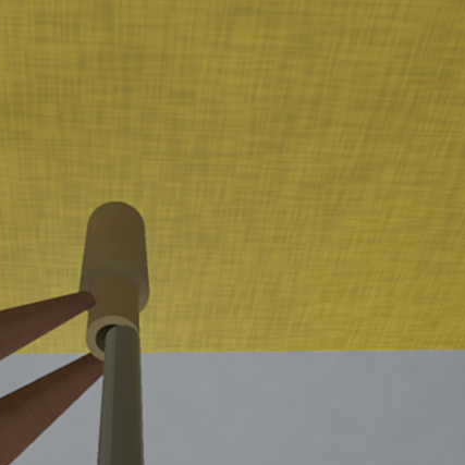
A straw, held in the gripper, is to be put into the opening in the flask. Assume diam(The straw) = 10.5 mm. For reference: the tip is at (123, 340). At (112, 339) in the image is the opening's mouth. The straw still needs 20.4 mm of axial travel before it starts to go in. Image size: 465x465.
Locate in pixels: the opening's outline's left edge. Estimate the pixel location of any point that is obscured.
(95, 339)
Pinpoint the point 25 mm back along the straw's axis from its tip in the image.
(122, 386)
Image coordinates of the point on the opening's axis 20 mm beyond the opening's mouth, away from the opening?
(112, 373)
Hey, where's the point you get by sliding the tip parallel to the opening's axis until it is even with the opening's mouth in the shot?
(123, 308)
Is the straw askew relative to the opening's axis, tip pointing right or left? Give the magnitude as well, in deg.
1 degree right
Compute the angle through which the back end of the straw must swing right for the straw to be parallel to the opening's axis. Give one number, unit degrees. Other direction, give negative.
1
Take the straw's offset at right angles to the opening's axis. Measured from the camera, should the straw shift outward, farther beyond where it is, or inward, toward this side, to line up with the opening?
Outward
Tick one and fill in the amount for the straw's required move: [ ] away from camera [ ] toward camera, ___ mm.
Away from camera, 11.9 mm
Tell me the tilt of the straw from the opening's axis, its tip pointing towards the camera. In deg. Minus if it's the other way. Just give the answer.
-2
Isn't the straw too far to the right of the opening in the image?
Yes
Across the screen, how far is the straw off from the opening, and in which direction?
3.2 mm to the right
